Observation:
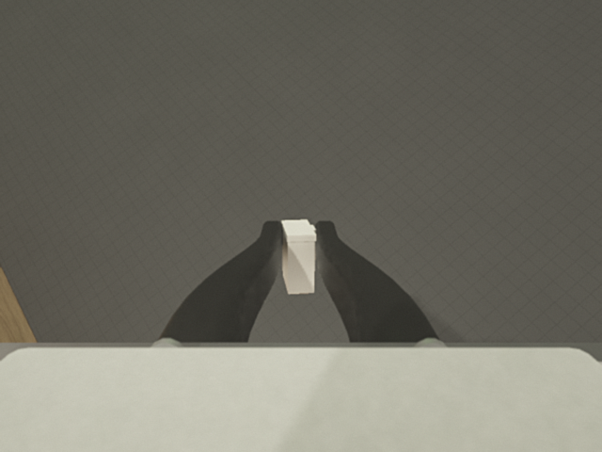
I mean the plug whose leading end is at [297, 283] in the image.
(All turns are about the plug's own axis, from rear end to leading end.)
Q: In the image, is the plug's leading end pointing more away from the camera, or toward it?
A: Away
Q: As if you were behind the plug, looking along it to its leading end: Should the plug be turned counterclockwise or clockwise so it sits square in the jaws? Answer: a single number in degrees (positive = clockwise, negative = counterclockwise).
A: 7
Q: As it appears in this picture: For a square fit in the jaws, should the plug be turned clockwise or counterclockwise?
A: Clockwise
